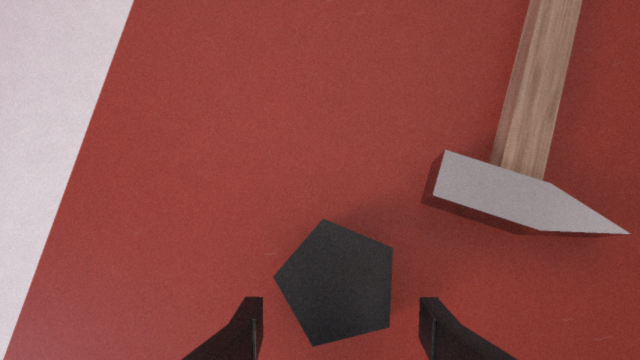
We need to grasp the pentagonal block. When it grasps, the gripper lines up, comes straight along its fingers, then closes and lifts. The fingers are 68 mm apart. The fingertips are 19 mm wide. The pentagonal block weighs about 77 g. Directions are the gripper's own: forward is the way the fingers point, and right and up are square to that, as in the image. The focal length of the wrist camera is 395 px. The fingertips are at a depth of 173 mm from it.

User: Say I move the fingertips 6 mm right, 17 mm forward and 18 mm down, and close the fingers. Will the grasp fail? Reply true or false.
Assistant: true
